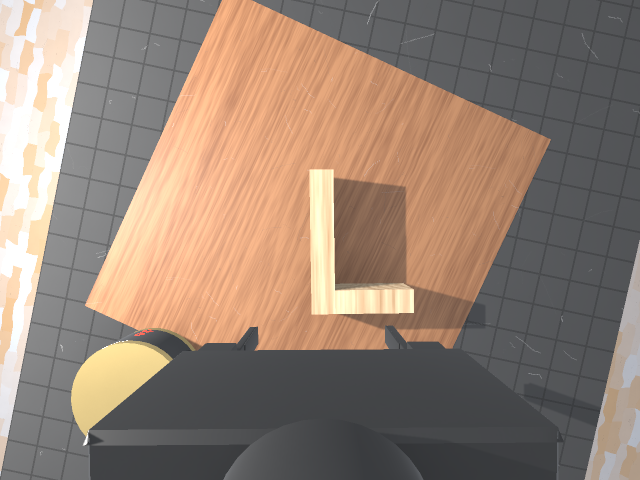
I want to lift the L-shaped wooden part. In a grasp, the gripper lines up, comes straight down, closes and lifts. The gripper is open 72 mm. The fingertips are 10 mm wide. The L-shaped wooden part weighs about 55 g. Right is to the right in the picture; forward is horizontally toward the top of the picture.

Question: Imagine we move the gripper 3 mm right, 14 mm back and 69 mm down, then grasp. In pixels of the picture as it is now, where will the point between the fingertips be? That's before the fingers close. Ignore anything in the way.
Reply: [325, 322]

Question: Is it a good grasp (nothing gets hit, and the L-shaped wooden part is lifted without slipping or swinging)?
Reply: No.

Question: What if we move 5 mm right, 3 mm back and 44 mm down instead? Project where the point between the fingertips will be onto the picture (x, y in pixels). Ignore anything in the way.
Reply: [328, 316]

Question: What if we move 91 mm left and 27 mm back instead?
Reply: [162, 380]

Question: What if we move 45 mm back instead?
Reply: [322, 413]

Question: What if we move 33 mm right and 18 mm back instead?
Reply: [380, 365]

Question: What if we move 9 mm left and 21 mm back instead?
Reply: [306, 371]

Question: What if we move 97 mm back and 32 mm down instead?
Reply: [321, 458]

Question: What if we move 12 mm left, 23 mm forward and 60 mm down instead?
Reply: [306, 278]

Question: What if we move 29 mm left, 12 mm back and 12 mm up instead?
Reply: [266, 365]
